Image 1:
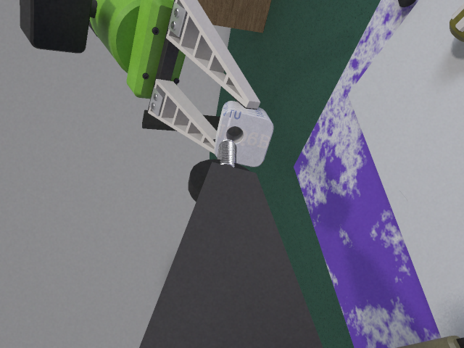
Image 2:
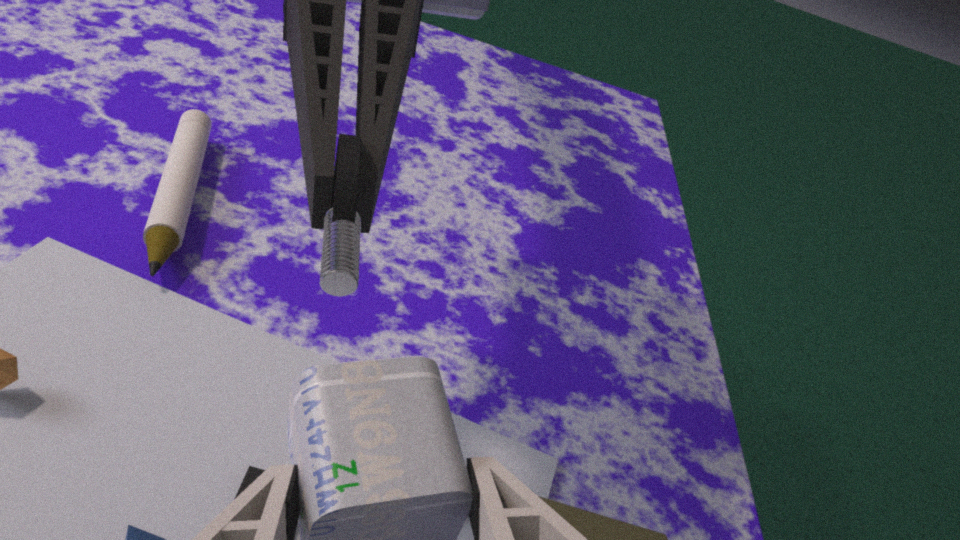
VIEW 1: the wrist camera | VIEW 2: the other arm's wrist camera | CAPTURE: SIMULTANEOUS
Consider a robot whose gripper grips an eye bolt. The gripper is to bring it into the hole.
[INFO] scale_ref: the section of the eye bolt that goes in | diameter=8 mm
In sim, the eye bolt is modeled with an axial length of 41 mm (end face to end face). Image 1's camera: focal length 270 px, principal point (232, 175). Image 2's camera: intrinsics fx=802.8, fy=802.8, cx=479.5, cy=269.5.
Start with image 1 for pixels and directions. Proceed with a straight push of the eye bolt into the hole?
No. Tilt the eye bolt's back end 3° right and 11° toward the camera, pivoting on its leading end. Shift the eye bolt 3.6 mm right and 1.3 mm away from the camera. Then guide it straight in.
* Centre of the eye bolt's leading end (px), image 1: (227, 146)
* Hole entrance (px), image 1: (234, 135)
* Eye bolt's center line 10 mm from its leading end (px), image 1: (226, 158)
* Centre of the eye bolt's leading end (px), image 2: (339, 284)
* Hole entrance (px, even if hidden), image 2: (356, 385)
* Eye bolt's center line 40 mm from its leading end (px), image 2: (346, 157)
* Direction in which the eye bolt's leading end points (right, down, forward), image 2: [0.08, 0.74, -0.67]
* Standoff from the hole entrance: 22.0 mm
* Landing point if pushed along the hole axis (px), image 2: (357, 374)
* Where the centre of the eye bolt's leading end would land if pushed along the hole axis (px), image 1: (227, 133)
